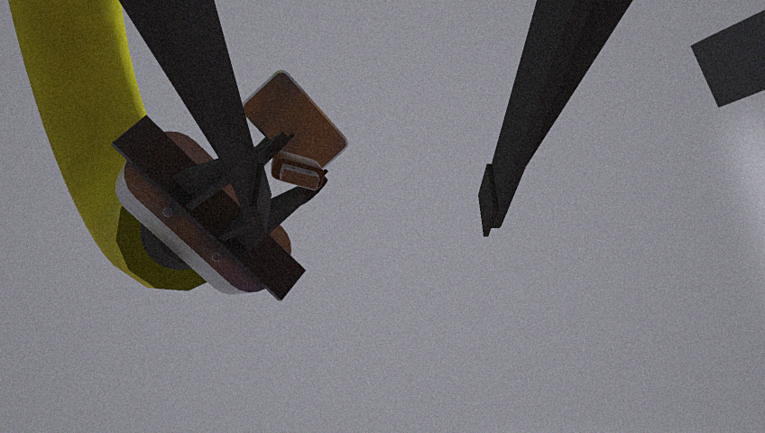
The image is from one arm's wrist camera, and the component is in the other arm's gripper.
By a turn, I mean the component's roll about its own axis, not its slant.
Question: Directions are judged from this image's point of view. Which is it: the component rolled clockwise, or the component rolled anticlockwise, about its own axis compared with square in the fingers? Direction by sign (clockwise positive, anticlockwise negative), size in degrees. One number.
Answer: -31.4
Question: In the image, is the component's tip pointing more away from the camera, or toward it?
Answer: Toward
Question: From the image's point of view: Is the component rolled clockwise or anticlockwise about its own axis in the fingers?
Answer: Anticlockwise
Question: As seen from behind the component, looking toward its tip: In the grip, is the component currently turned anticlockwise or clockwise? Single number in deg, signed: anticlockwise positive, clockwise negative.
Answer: -31.4
